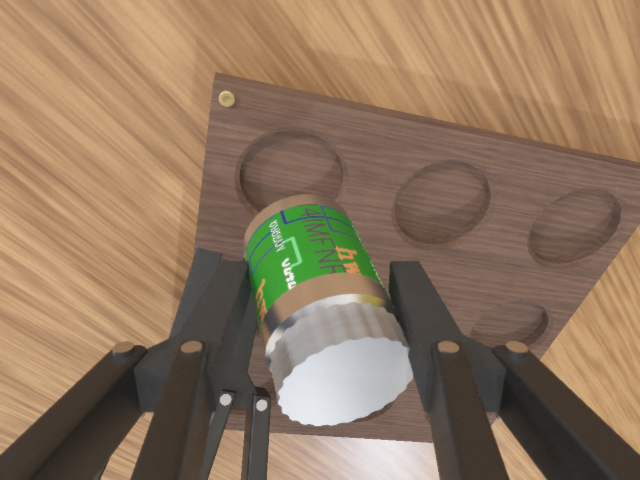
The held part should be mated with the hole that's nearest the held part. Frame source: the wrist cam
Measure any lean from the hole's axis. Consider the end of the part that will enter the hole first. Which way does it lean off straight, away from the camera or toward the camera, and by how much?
Toward the camera, 4°
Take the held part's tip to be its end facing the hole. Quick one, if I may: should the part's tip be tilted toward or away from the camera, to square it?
Away
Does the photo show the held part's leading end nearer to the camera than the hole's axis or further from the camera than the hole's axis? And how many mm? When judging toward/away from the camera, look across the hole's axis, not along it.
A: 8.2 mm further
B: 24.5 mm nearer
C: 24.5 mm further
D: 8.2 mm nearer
A
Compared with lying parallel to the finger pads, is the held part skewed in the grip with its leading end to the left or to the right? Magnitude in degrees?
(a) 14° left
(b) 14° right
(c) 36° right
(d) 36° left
a
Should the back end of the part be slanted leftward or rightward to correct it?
It should be slanted leftward.
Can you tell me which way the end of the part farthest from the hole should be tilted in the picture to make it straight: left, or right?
Left
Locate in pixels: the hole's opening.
(292, 181)
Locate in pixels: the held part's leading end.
(297, 237)
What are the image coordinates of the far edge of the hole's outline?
(295, 224)
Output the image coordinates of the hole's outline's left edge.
(239, 185)
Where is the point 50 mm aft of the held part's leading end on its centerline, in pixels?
(334, 344)
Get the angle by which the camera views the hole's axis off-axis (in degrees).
29°
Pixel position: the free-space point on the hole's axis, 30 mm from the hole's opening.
(295, 222)
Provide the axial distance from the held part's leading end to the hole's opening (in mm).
28.2 mm
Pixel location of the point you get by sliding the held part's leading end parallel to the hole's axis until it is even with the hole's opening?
(294, 198)
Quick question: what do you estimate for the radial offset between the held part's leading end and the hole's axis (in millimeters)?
8.3 mm
